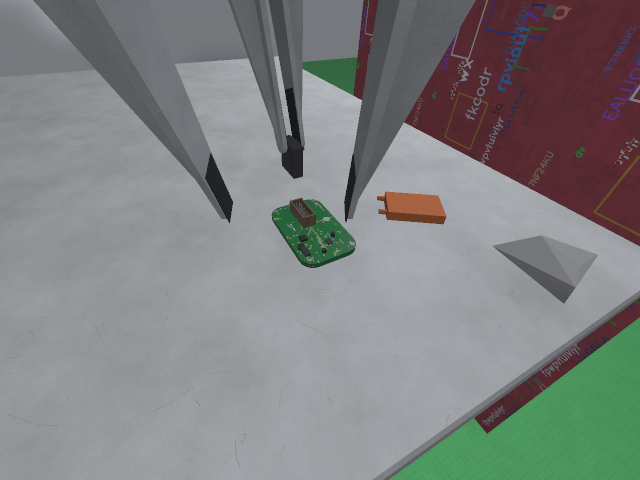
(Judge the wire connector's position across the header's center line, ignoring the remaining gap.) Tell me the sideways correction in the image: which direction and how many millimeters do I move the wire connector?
Right, 8.1 mm
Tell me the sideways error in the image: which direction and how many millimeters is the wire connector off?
Left, 8.1 mm
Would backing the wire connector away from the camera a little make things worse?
Yes
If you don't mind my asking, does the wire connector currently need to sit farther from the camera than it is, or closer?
closer
